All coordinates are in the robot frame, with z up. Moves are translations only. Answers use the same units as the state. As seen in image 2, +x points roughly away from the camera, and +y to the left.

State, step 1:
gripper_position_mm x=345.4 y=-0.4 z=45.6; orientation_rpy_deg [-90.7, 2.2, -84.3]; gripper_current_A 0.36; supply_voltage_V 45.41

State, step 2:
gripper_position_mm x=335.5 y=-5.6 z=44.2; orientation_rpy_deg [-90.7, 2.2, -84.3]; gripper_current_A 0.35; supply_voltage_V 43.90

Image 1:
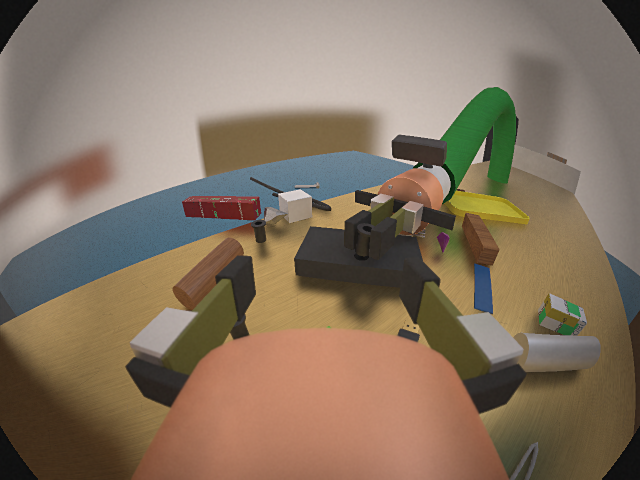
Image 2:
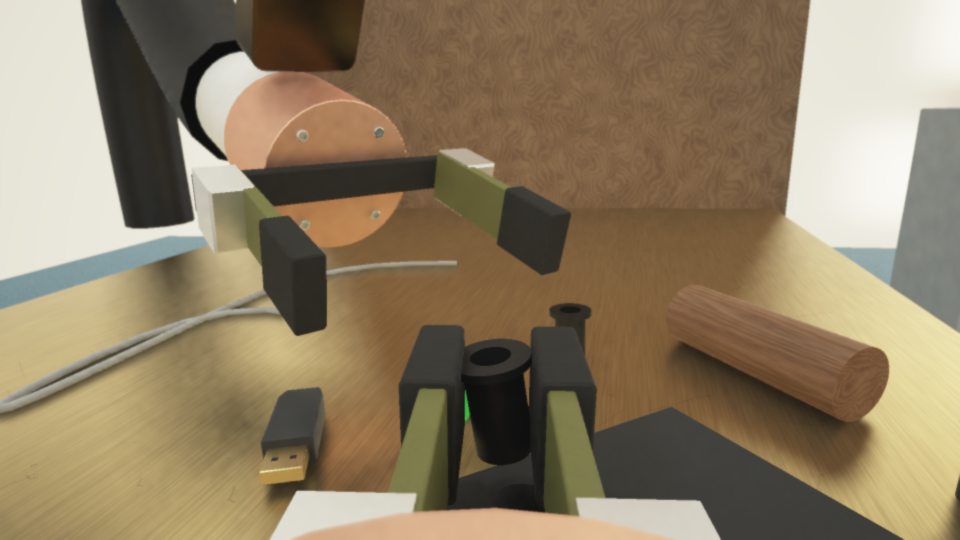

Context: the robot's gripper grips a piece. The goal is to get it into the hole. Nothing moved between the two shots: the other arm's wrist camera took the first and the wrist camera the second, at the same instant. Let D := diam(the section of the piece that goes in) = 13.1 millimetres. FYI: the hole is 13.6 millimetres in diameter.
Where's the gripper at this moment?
x=335.5 y=-5.6 z=44.2

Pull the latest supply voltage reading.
43.90 V

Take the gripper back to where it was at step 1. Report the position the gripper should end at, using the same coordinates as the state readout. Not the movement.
x=345.4 y=-0.4 z=45.6
